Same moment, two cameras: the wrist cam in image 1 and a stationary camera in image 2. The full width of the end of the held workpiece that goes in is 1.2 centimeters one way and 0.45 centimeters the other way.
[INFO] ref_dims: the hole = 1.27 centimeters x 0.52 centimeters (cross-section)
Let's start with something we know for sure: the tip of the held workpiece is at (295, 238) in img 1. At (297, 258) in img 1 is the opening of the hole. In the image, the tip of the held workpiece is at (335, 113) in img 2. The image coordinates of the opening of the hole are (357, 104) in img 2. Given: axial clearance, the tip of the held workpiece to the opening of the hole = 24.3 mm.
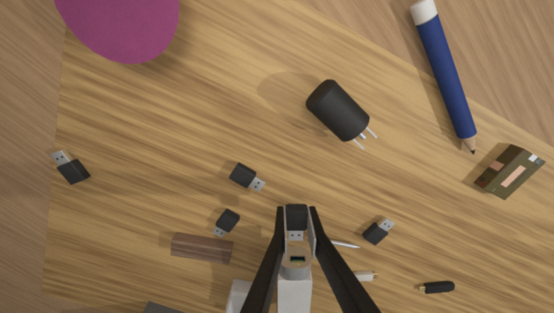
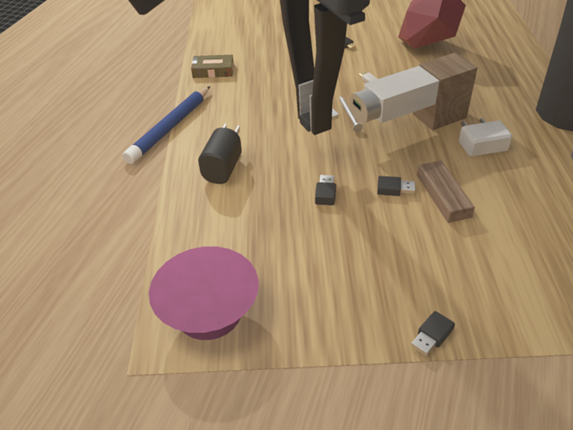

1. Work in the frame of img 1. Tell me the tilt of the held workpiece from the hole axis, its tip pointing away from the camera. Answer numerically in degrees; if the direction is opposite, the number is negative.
0
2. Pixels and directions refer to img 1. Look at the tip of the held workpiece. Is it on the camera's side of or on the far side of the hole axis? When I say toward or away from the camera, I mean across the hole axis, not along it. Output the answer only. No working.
Camera's side
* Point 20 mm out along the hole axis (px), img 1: (298, 241)
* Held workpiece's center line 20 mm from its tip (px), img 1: (296, 219)
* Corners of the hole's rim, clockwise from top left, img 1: (290, 256), (304, 256), (305, 261), (290, 261)
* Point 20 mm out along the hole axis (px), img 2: (337, 111)
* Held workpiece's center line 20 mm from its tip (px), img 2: (315, 119)
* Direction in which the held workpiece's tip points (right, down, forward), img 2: [0.89, -0.34, 0.31]
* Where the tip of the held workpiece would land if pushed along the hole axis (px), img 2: (358, 105)
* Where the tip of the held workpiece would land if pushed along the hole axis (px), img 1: (294, 260)
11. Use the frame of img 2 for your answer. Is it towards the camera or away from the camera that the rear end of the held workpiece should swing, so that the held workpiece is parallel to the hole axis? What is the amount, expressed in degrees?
0°
